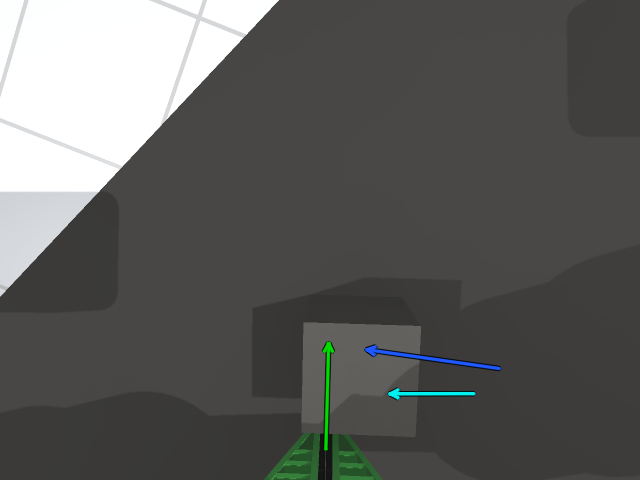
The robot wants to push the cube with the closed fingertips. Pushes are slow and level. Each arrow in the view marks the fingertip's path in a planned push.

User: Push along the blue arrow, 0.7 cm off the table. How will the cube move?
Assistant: It slides along with almost no turn.
